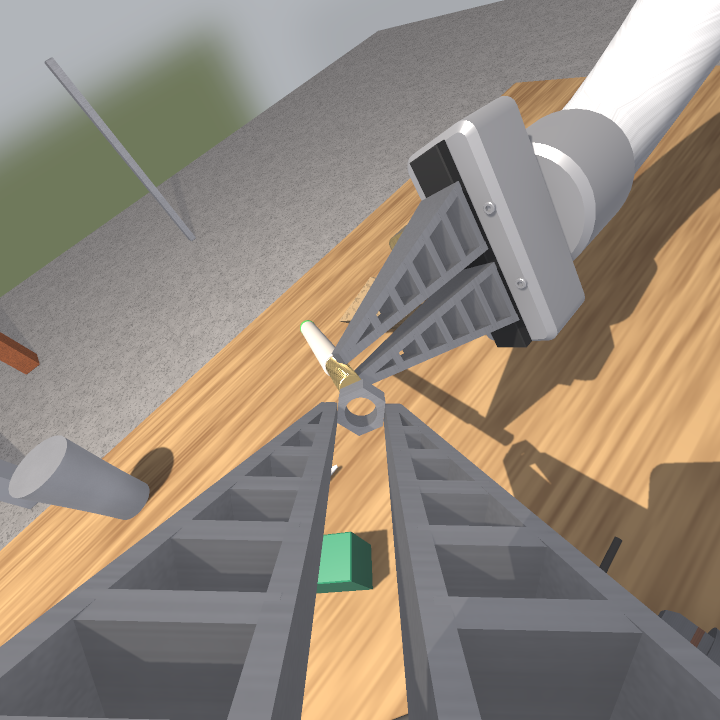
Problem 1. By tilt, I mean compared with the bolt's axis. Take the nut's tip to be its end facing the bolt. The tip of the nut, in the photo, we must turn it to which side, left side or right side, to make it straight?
left

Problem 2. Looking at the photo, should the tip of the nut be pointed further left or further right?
It should be pointed further left.

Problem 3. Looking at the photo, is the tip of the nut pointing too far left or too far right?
It's pointing too far right.

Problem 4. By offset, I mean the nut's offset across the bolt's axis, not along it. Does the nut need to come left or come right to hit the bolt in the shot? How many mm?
Left, 1.3 mm

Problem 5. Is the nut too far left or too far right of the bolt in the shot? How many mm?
Right, 1.3 mm

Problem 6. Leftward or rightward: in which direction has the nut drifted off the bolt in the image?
Rightward

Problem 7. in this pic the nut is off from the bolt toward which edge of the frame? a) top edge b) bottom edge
b

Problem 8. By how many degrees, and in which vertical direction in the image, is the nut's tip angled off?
5° up

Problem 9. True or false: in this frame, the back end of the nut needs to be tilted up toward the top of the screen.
True
